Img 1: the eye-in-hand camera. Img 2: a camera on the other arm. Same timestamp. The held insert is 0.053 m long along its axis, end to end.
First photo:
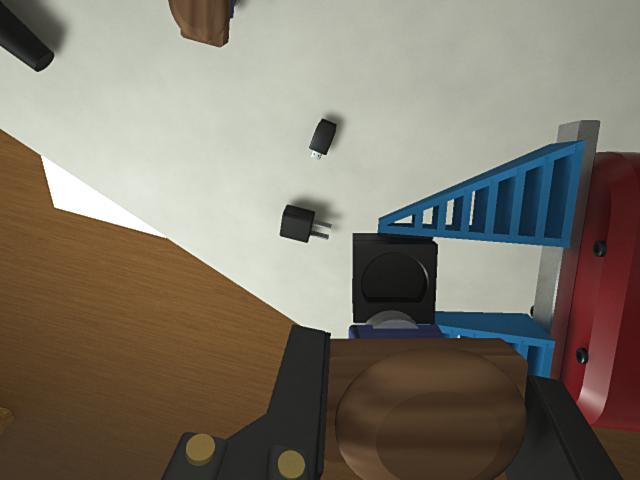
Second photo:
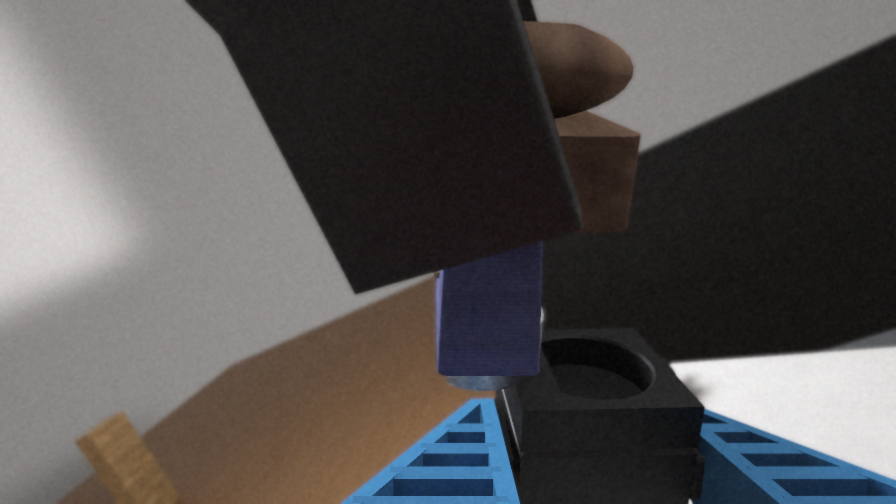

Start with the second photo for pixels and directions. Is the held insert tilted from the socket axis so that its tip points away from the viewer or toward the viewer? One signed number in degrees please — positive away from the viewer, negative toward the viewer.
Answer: 5
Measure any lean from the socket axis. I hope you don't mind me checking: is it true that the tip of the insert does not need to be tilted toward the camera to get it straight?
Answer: No
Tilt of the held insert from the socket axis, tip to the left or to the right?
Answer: left
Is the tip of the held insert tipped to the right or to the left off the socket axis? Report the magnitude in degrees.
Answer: 2 degrees left
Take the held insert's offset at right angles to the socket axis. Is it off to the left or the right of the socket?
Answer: left
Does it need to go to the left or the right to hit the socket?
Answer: right
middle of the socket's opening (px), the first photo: (394, 284)
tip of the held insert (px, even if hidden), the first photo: (389, 338)
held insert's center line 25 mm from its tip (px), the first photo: (407, 375)
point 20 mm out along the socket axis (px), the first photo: (403, 304)
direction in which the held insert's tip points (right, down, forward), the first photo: [-0.03, -0.17, 0.98]
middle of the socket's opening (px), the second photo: (586, 363)
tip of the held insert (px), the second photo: (479, 356)
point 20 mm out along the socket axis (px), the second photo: (596, 253)
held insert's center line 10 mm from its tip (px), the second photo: (481, 304)
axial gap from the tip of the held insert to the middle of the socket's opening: 1 mm
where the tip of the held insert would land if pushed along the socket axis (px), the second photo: (479, 361)
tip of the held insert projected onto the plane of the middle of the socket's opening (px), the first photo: (389, 337)
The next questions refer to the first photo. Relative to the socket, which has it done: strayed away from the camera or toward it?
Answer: away
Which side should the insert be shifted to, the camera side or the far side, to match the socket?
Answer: The camera side, 17 mm.
